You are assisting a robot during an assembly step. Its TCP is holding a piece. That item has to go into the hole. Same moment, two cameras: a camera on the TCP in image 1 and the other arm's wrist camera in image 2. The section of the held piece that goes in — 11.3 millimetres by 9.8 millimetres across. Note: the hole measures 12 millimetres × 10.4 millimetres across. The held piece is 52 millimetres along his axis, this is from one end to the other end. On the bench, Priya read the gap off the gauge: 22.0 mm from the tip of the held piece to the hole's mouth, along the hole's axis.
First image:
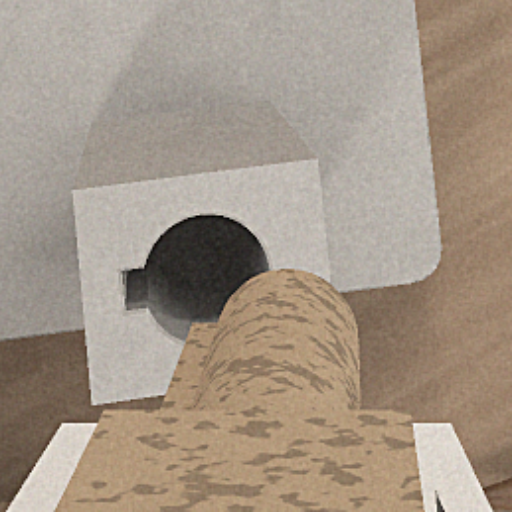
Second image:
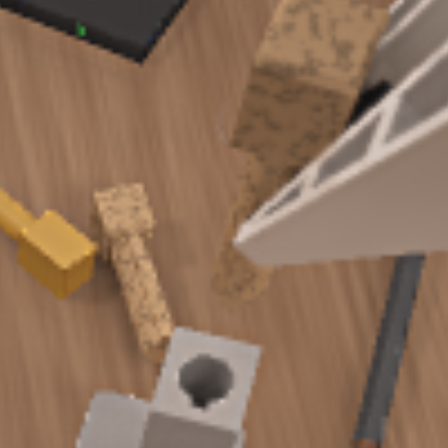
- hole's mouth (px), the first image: [206, 279]
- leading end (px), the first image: [286, 341]
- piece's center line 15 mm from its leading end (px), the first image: [277, 412]
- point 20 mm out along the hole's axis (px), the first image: [219, 342]
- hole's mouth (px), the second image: [206, 378]
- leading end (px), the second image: [239, 279]
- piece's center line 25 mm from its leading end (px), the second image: [273, 179]
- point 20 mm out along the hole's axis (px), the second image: [230, 306]
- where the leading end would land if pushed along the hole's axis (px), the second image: [212, 359]
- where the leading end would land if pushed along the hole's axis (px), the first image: [261, 273]
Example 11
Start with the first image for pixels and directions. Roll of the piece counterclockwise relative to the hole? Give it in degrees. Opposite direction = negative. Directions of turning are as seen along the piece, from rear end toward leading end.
-6
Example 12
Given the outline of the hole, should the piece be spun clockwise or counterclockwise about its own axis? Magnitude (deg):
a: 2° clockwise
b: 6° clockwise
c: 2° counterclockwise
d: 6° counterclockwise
d
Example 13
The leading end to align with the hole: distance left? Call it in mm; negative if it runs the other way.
5
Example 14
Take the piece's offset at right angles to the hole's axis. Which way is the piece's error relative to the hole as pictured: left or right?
Right
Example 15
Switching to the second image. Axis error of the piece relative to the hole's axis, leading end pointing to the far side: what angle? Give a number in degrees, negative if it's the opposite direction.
8
